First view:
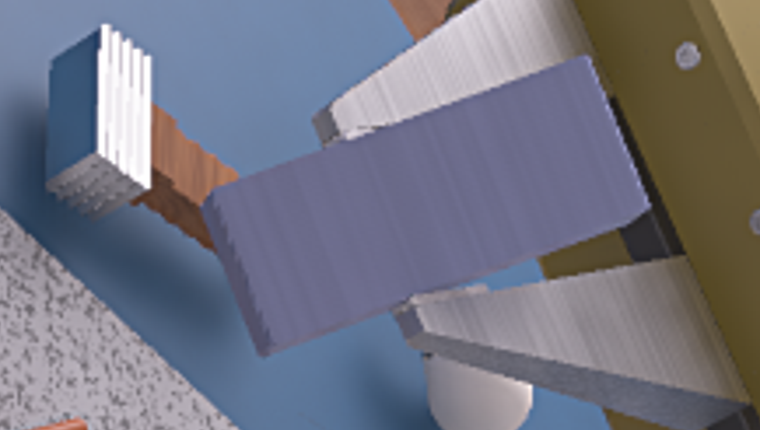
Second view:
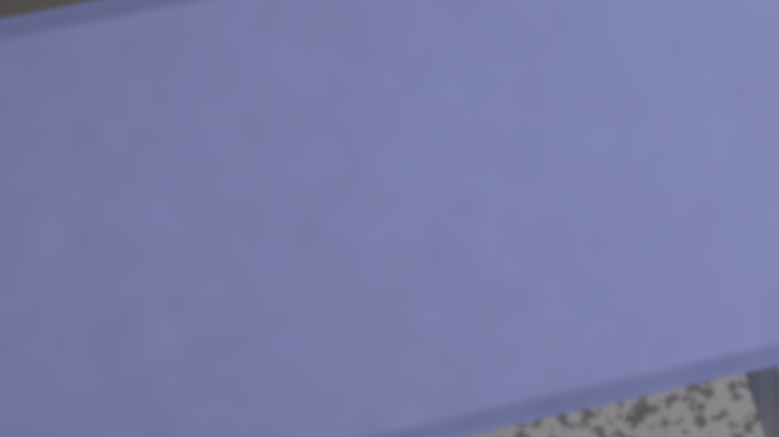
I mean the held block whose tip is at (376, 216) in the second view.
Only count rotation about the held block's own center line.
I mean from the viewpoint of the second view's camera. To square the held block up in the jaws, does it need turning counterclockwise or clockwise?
clockwise

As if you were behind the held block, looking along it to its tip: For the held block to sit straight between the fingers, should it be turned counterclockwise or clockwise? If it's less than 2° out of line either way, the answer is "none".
clockwise

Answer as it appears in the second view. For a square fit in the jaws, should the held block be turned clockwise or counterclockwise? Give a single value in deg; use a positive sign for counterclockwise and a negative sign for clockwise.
-4.7
